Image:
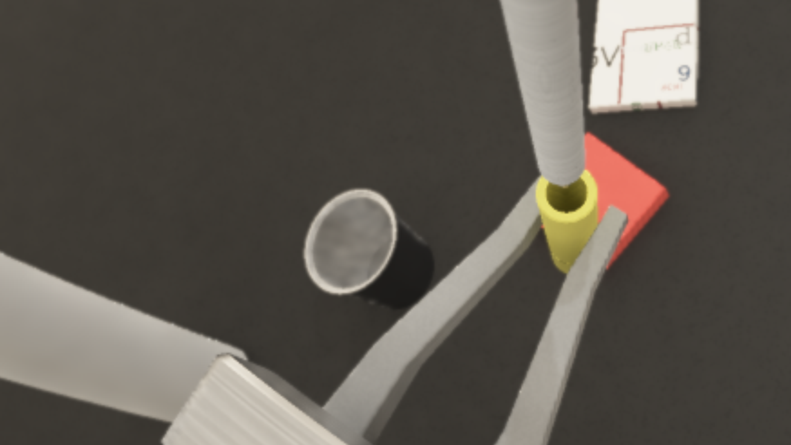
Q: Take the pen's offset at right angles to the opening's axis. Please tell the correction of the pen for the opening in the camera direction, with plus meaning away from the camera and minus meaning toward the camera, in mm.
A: +2.5 mm
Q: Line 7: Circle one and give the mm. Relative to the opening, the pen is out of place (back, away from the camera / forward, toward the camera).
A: Forward, toward the camera, 2.5 mm
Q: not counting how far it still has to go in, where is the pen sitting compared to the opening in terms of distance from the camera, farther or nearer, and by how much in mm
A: nearer, 2.5 mm
